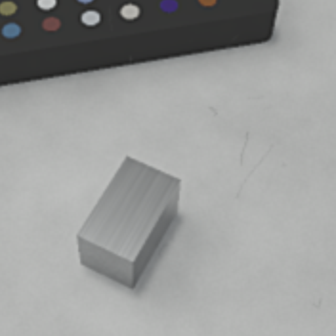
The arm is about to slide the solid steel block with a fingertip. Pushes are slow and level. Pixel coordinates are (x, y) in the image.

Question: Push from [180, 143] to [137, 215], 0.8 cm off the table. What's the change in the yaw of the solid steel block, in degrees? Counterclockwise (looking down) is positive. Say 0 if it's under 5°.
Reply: 0
